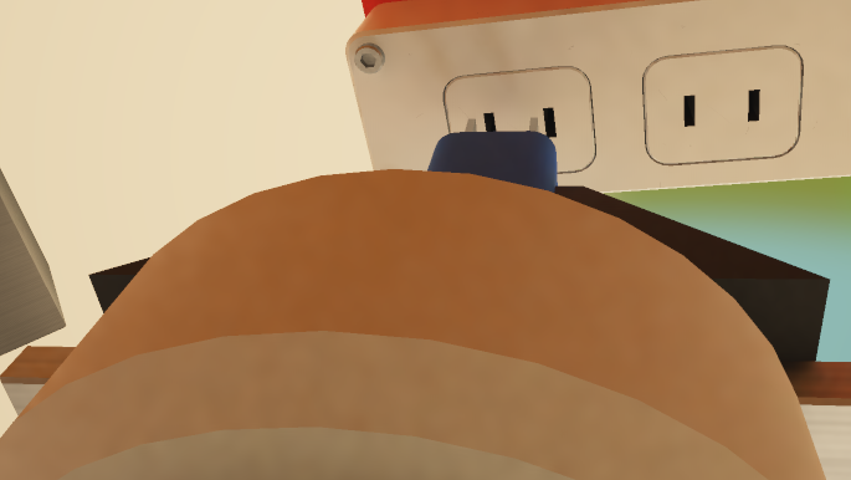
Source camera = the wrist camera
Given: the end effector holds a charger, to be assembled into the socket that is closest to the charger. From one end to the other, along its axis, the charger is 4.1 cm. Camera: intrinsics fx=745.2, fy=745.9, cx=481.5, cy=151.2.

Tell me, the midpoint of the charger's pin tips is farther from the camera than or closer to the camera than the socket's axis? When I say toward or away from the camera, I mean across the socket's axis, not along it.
Closer
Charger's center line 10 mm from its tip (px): [499, 154]
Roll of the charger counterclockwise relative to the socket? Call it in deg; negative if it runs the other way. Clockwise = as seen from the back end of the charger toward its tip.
-4
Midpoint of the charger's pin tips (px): [504, 131]
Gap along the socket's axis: 5.7 mm
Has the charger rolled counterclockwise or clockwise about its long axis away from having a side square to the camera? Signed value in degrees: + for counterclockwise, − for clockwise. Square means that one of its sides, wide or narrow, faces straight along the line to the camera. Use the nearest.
12
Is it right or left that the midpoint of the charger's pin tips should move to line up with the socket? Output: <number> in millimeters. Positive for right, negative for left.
3.1
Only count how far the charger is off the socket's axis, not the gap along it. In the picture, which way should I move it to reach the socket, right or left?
right
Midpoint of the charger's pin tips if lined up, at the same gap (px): [518, 137]
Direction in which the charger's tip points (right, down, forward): [0.11, -0.47, 0.88]
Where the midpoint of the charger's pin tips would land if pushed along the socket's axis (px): [506, 119]
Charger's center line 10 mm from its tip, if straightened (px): [499, 154]
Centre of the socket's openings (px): [520, 125]
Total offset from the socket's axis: 3.3 mm
